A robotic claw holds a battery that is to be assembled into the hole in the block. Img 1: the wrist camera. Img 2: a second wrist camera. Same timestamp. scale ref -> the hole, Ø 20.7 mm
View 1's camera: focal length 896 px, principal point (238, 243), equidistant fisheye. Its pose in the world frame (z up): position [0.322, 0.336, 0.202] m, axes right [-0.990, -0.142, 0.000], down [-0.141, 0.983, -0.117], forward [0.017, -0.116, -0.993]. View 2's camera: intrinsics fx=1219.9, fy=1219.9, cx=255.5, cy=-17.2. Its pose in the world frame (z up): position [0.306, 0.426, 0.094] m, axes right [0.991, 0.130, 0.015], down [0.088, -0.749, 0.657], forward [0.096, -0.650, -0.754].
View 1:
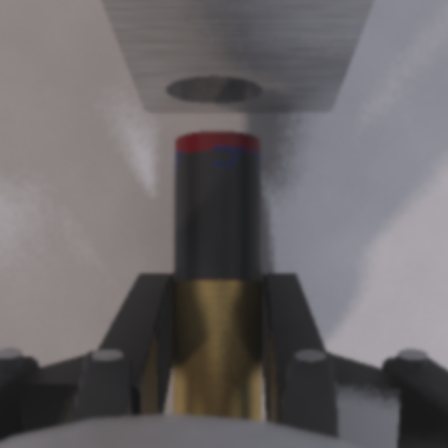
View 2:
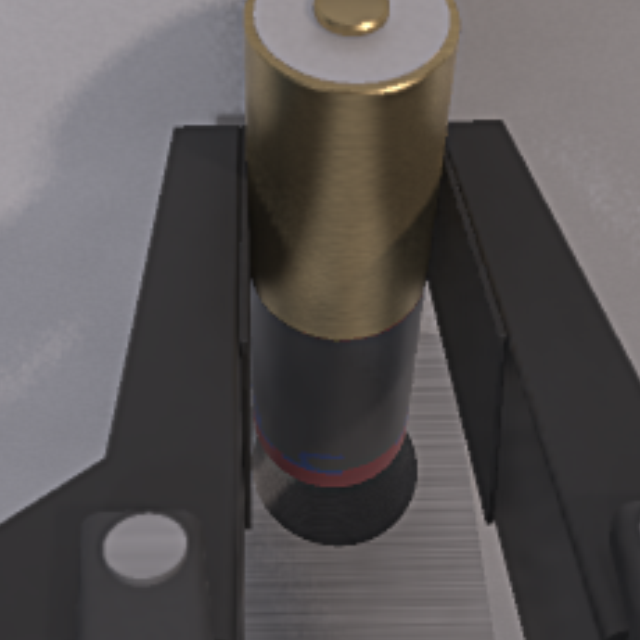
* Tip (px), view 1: (218, 140)
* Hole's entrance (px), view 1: (214, 90)
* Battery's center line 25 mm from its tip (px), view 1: (217, 258)
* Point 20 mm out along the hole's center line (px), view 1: (213, 182)
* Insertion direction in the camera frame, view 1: [0.00, -0.99, 0.12]
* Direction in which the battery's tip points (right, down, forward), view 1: [0.00, -0.99, 0.12]
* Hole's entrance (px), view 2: (334, 463)
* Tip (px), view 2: (329, 414)
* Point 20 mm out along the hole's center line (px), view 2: (340, 376)
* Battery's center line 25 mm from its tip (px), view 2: (336, 291)
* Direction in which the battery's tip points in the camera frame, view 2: [0.01, 0.75, 0.66]
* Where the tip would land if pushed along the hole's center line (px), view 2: (327, 459)
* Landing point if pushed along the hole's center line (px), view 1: (218, 91)
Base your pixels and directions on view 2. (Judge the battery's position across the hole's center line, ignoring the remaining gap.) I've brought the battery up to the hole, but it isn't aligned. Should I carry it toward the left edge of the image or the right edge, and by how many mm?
The right edge, 0.9 mm
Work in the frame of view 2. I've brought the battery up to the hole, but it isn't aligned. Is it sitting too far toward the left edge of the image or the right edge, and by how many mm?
The left edge, 0.9 mm
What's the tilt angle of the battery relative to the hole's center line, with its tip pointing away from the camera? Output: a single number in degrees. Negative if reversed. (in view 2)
0
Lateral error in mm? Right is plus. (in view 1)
0.9 mm
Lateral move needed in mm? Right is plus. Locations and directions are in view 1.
-0.9 mm
